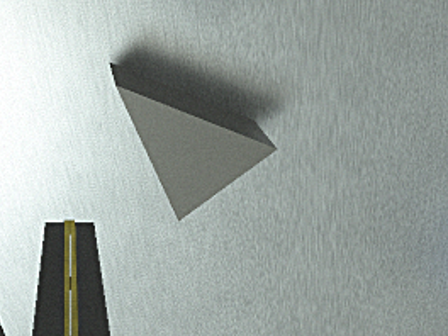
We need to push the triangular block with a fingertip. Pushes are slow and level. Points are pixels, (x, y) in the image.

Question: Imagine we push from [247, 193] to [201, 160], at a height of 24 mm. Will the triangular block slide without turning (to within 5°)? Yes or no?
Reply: Yes
